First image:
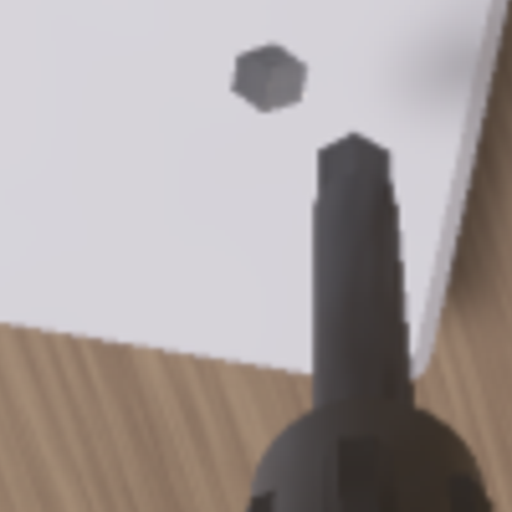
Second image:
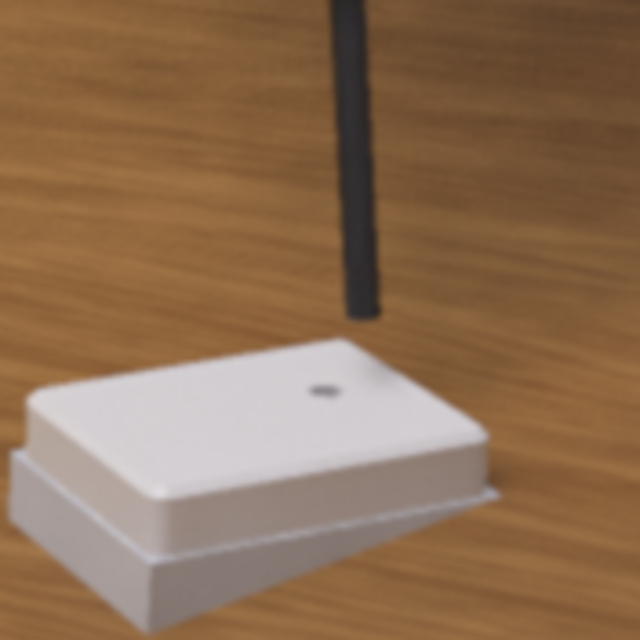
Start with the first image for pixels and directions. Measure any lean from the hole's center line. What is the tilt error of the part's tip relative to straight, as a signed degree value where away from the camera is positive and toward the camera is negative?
+12°

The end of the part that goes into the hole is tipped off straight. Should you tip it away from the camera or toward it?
toward

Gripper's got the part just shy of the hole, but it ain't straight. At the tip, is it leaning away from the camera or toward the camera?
Away

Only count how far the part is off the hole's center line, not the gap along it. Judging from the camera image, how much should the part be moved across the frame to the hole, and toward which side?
7.2 mm toward the left

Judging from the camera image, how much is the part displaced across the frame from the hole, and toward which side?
7.2 mm toward the right

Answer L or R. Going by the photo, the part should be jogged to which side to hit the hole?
L

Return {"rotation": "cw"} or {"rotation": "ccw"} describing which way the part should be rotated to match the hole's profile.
{"rotation": "cw"}

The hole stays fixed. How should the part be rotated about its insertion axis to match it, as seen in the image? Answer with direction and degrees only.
clockwise 8 degrees

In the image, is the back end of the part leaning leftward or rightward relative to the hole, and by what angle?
Rightward, 2°
